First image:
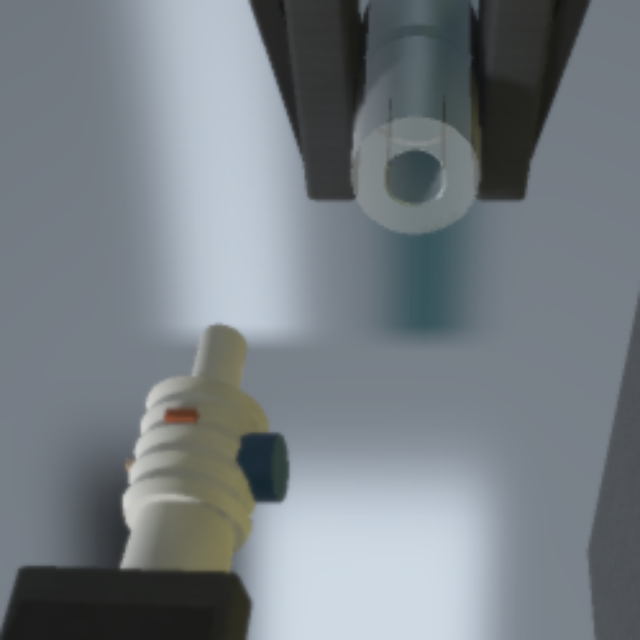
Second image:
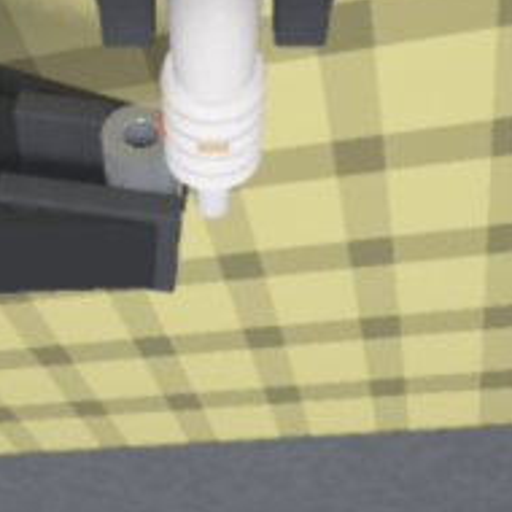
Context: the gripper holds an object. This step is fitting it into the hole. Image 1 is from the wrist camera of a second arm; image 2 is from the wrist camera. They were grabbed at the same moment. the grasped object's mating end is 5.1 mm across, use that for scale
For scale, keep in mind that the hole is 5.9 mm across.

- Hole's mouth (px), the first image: (415, 179)
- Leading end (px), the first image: (224, 340)
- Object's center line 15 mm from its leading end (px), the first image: (201, 452)
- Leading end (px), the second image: (212, 203)
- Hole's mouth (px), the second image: (141, 133)
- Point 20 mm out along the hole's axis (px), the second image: (132, 23)
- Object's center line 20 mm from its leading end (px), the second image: (213, 96)
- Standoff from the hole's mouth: 8 mm
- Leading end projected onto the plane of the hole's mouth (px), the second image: (212, 241)
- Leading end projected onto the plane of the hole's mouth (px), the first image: (231, 285)

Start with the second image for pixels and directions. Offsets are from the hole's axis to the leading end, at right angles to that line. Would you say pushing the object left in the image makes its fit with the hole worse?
No

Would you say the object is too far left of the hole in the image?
No

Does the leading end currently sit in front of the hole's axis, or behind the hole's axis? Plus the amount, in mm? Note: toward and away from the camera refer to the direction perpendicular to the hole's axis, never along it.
22 mm in front

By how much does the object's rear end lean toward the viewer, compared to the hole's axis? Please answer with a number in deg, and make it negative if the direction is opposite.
4

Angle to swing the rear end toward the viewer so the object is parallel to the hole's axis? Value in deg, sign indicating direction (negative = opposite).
-4

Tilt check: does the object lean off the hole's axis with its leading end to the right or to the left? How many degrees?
0°
